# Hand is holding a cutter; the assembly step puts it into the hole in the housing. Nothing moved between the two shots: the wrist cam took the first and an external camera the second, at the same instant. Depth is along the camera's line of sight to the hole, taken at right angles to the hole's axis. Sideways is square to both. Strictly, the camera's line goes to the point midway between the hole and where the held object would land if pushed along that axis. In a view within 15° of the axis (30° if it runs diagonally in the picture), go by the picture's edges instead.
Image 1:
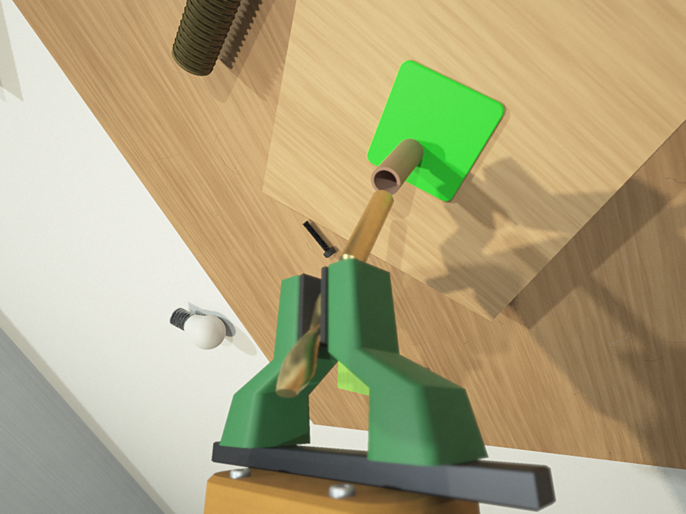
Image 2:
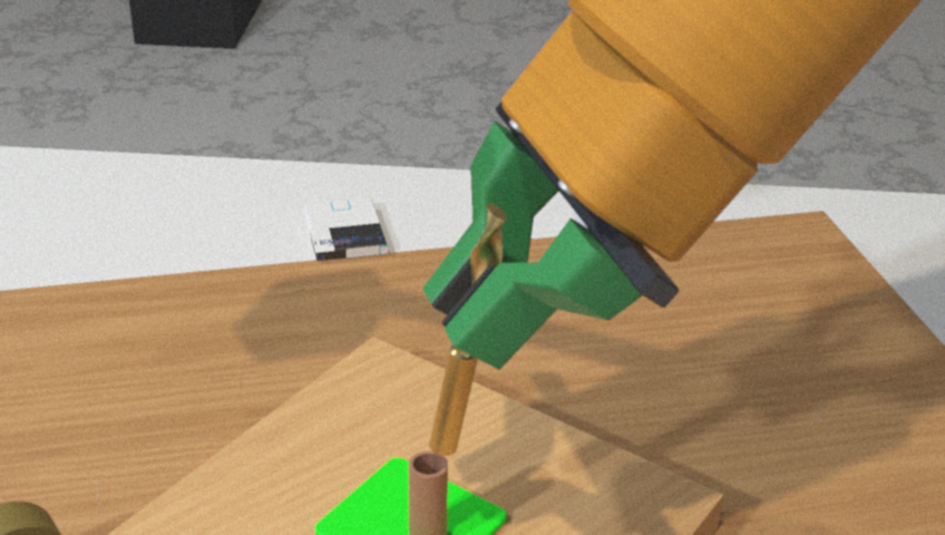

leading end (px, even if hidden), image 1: [383, 198]
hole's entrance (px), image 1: [385, 181]
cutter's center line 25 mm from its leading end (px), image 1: [360, 244]
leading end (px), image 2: [442, 448]
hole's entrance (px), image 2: [428, 464]
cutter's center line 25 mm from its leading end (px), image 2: [458, 378]
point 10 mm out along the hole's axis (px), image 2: [428, 437]
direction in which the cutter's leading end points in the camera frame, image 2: [-0.19, 0.84, 0.51]
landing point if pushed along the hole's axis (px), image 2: [442, 463]
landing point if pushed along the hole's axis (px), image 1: [388, 191]

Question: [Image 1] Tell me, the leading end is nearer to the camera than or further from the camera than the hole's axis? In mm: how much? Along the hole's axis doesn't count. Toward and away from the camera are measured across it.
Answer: 2 mm further

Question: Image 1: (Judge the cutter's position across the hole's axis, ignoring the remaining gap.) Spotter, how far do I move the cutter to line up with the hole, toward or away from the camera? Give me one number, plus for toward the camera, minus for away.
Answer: +2 mm

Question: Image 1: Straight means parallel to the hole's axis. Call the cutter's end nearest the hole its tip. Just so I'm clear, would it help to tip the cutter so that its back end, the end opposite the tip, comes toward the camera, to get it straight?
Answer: Yes

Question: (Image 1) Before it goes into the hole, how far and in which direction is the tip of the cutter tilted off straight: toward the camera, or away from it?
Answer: 5.4° toward the camera

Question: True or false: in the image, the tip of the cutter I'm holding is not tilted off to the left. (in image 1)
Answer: False

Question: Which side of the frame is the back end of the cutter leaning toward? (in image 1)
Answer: Right
